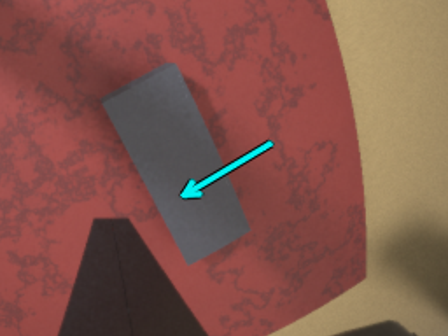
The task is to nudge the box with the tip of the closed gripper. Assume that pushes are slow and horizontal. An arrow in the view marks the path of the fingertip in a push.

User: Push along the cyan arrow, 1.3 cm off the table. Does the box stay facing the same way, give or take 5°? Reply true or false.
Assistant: false
